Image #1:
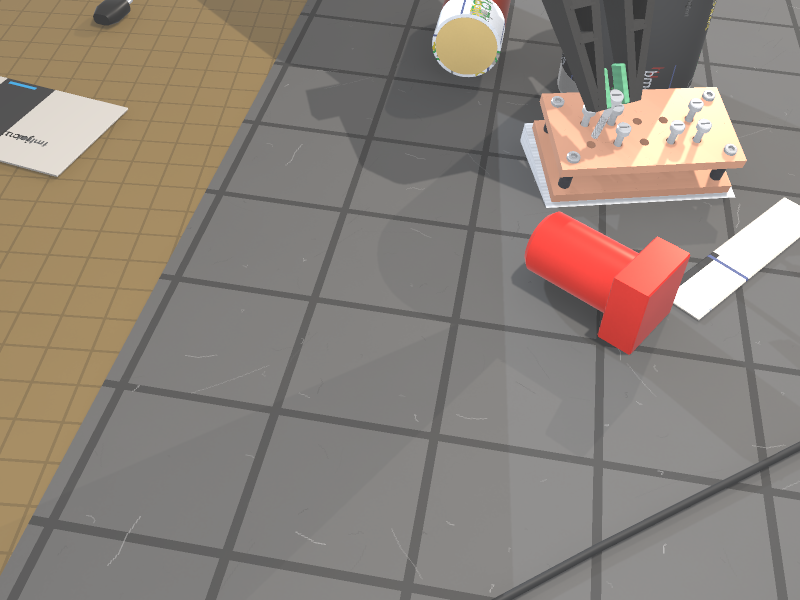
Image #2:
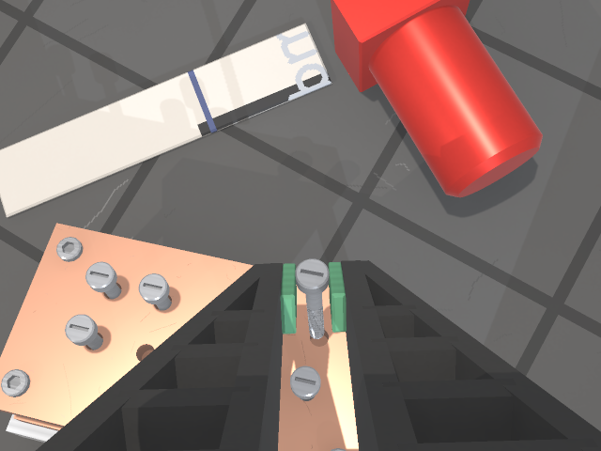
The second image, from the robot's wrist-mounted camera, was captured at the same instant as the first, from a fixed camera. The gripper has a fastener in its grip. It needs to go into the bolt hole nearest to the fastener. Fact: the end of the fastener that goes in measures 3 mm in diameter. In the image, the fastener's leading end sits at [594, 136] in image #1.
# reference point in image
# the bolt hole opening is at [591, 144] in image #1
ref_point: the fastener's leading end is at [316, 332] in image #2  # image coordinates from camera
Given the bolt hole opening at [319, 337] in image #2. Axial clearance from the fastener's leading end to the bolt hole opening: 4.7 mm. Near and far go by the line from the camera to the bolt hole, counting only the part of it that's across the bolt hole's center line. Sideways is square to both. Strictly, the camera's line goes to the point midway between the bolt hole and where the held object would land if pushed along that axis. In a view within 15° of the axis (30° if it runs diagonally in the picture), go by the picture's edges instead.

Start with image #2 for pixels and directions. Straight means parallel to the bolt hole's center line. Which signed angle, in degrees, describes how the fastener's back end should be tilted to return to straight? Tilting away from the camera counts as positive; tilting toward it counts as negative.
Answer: -6°

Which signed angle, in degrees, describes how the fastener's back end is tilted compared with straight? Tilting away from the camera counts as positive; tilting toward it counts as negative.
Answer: +6°

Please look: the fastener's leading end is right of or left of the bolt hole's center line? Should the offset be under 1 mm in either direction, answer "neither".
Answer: neither

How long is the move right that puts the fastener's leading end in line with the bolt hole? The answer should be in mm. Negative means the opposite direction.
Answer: +0.4

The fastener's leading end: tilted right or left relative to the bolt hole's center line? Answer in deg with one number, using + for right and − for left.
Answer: +1
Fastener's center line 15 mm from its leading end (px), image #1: [607, 112]
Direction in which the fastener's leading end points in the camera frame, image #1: [-0.13, 0.43, 0.89]
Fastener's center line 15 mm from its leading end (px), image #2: [314, 300]
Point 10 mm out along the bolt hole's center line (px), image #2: [318, 323]
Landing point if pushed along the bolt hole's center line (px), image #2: [317, 338]
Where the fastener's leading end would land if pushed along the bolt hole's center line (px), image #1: [591, 143]
